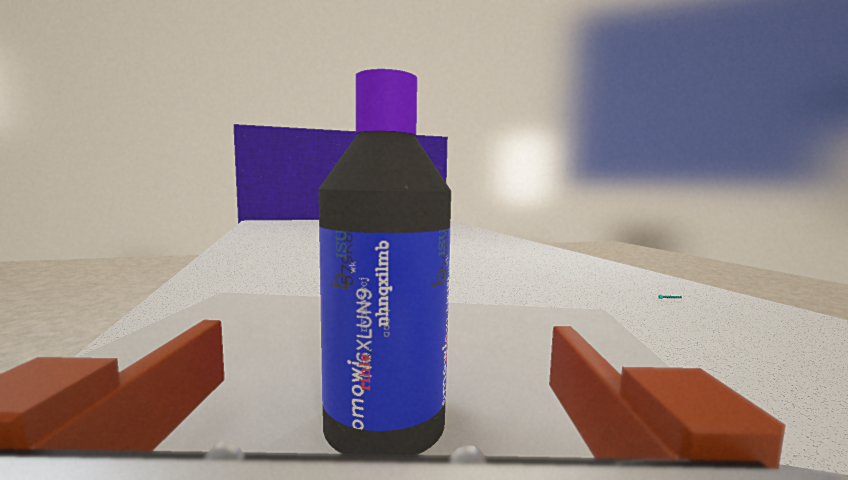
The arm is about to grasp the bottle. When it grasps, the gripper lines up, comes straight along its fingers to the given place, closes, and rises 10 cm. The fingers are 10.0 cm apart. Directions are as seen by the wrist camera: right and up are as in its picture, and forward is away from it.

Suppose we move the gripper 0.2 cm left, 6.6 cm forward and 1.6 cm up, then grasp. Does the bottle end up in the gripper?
Yes.

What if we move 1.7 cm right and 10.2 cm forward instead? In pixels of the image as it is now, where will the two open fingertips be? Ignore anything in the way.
(345, 299) and (522, 302)

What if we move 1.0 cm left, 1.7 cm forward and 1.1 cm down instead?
(221, 368) and (506, 373)

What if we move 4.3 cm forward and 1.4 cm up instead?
(277, 286) and (516, 290)

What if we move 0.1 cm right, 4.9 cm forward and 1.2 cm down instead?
(284, 344) and (516, 348)
